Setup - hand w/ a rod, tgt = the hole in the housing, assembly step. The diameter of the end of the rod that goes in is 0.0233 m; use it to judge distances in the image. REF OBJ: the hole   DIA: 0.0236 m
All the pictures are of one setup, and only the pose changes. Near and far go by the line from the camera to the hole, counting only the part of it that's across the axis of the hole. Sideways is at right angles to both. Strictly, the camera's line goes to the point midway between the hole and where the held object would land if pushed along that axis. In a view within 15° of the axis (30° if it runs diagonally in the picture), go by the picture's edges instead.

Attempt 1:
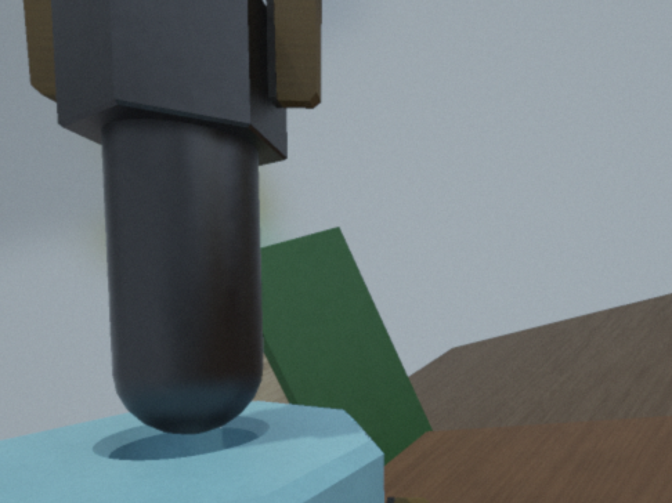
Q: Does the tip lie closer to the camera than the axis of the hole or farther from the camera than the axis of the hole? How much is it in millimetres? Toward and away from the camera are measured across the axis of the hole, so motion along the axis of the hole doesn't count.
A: 1.9 mm closer
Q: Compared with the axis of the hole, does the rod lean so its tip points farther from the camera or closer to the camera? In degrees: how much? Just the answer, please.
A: 0°
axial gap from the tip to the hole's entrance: 0.9 mm

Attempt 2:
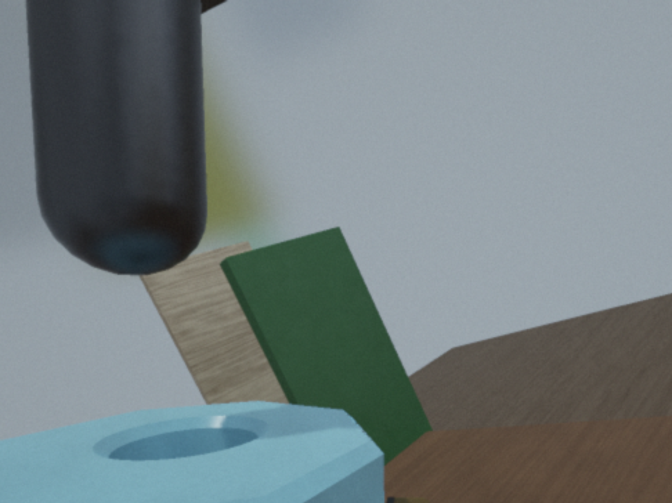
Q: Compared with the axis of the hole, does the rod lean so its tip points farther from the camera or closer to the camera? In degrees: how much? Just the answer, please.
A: 0°
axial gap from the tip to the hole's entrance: 28.5 mm

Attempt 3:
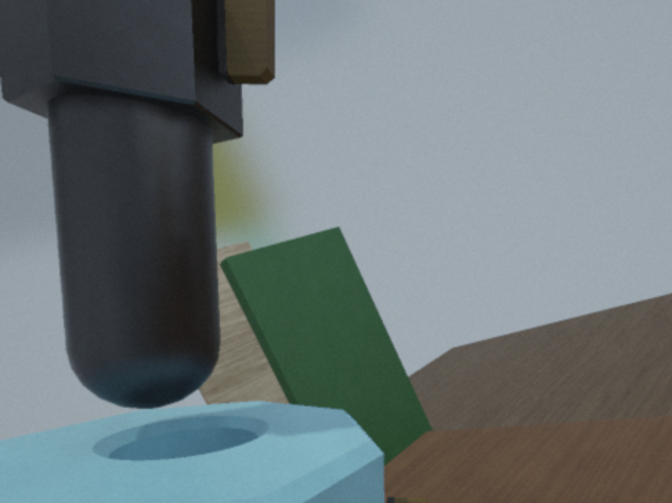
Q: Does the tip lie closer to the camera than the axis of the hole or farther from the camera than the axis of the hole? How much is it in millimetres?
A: 4.7 mm farther
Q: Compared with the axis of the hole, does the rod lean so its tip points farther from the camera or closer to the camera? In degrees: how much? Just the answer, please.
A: 3° farther
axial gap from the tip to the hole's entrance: 5.0 mm

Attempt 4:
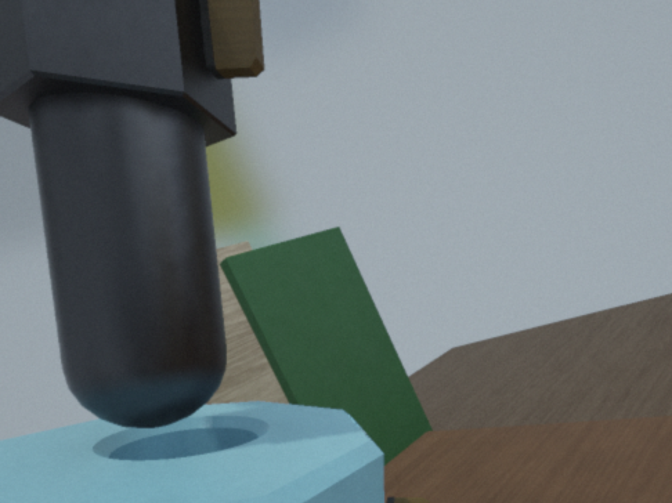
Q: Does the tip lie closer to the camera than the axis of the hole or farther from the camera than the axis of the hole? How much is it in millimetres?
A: 2.9 mm closer
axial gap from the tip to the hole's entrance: 3.1 mm

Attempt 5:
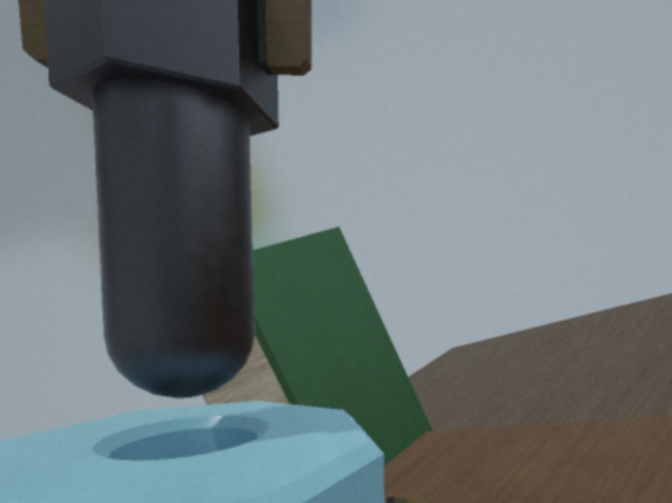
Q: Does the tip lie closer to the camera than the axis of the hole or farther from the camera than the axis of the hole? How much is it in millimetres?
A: 0.0 mm
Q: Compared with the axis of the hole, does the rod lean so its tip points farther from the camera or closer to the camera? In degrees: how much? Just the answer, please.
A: 0°
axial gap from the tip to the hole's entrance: 7.1 mm

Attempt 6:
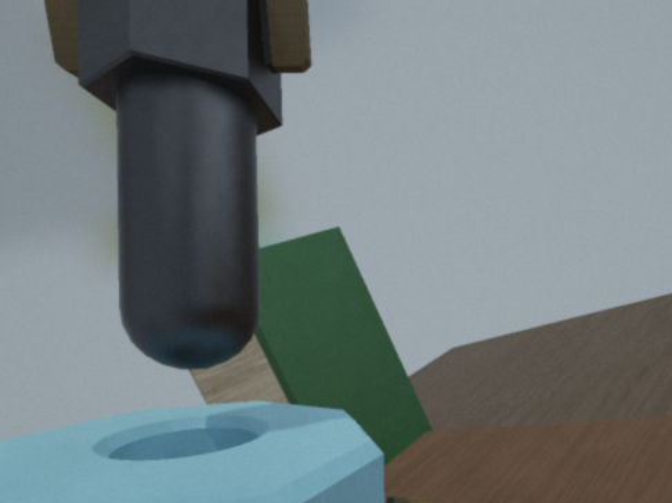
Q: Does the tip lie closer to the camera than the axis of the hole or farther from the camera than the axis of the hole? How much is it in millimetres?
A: 3.9 mm farther
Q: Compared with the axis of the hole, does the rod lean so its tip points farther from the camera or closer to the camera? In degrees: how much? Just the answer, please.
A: 6° closer
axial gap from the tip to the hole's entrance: 11.3 mm

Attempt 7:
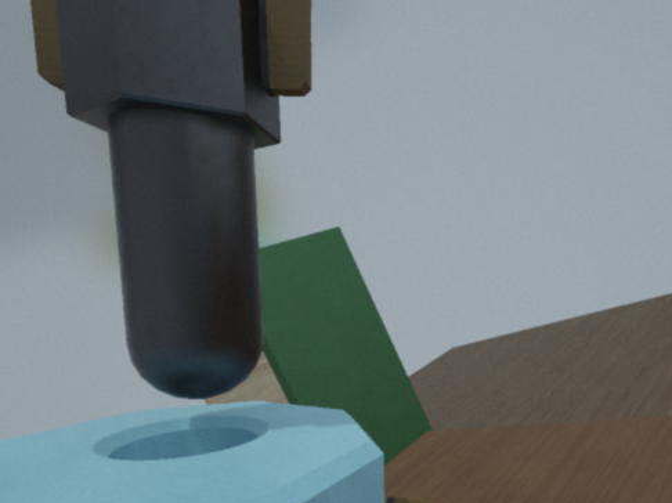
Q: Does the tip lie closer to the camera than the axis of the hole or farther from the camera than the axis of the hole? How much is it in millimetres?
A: 7.0 mm farther
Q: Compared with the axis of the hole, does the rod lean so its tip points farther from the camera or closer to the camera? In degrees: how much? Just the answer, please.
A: 3° farther
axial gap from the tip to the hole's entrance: 5.4 mm

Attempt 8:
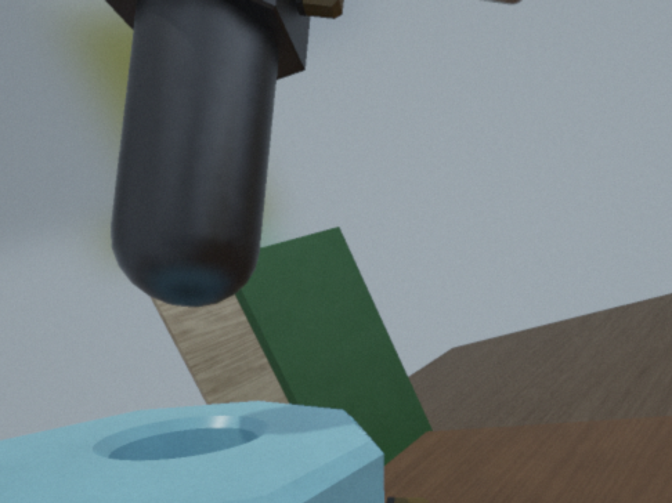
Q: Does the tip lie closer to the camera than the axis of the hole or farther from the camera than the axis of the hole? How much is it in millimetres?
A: 0.0 mm
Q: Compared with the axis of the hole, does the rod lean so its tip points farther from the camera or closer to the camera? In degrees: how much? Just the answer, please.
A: 4° closer
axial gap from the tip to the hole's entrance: 23.3 mm
